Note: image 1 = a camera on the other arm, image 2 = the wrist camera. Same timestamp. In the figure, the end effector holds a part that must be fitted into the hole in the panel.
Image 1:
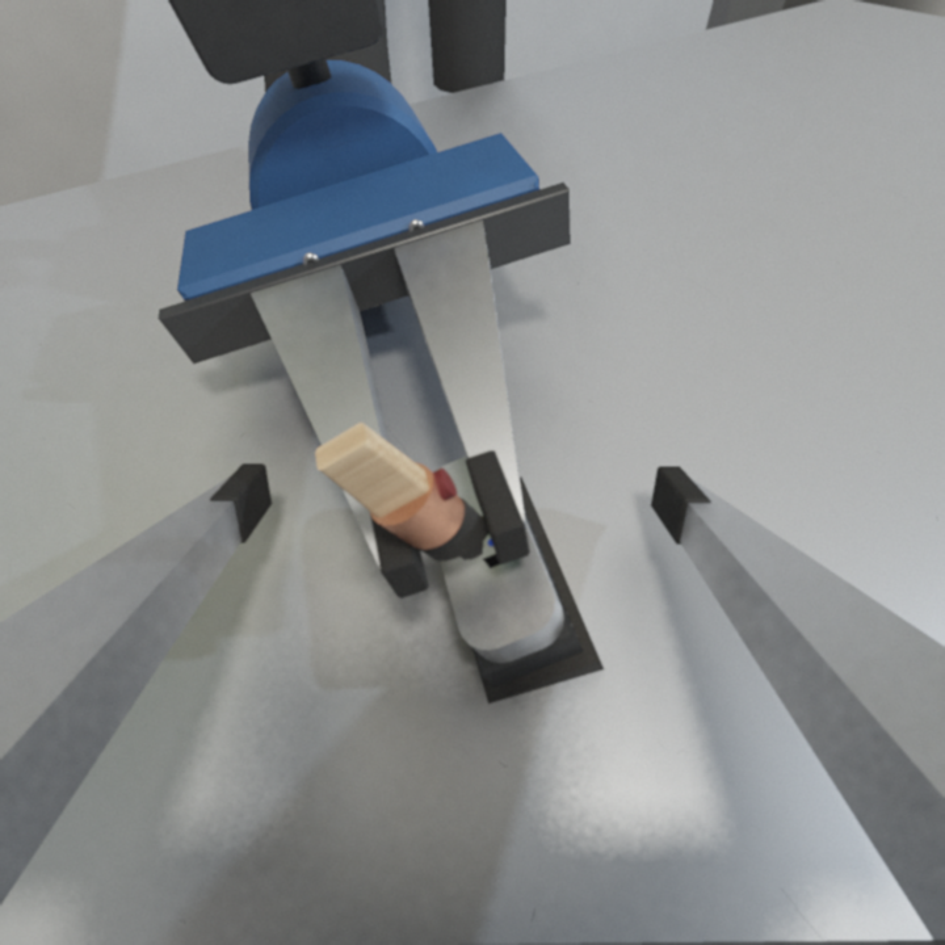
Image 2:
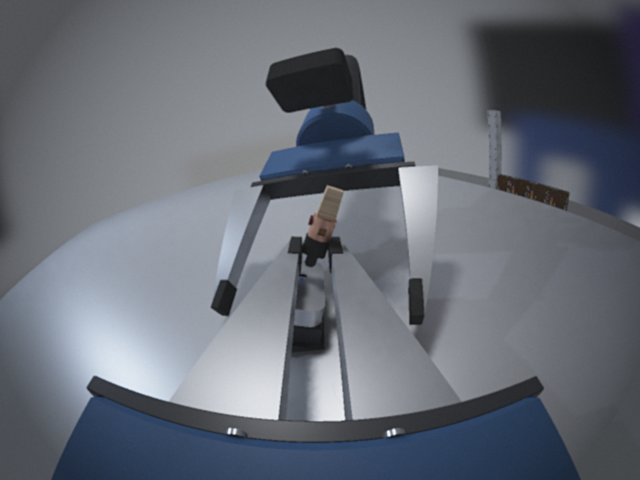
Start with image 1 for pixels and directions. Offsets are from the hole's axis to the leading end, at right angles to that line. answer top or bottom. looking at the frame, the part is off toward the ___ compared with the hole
bottom

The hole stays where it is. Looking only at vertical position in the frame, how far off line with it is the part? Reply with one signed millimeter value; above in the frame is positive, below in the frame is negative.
-1.2 mm

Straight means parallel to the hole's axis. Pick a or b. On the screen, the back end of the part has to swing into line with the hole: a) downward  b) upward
b

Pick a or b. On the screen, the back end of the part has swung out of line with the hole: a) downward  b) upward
a

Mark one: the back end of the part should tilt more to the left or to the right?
right

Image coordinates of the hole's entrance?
(497, 559)

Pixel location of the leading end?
(477, 553)

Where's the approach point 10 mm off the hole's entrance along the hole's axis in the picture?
(485, 539)

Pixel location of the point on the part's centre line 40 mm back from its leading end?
(368, 468)

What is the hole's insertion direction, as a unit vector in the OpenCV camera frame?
[0.30, 0.53, 0.79]

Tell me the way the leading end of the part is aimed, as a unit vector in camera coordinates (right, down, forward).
[0.43, 0.45, 0.78]

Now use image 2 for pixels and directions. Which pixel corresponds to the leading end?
(308, 266)

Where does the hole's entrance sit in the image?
(302, 275)

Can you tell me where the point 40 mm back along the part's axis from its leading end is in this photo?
(331, 201)

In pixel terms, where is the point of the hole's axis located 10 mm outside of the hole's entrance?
(304, 260)

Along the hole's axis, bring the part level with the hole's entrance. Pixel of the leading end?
(307, 275)

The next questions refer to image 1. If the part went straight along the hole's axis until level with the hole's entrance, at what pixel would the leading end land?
(485, 565)

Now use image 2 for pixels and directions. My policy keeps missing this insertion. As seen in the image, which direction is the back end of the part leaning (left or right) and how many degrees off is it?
Right, 9 degrees

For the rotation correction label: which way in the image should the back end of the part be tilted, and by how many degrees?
Left, 9°
